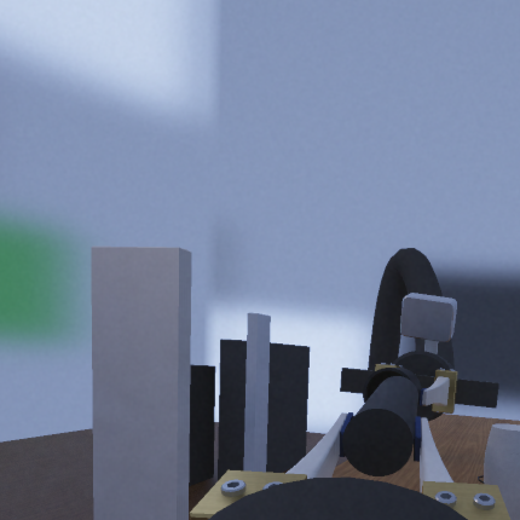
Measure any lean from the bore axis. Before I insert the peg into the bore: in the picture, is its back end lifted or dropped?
Dropped
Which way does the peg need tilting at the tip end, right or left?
Right
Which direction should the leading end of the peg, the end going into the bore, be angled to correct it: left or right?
right
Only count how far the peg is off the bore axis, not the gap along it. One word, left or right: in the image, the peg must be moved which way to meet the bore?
left
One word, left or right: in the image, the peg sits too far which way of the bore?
right
